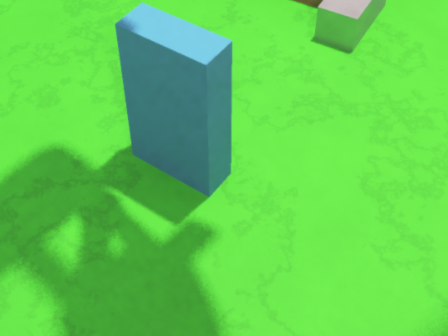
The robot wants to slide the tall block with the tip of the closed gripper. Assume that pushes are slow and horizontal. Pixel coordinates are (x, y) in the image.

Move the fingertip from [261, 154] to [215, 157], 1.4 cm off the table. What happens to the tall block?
It slides, and turns clockwise by about 10° (seen from above).
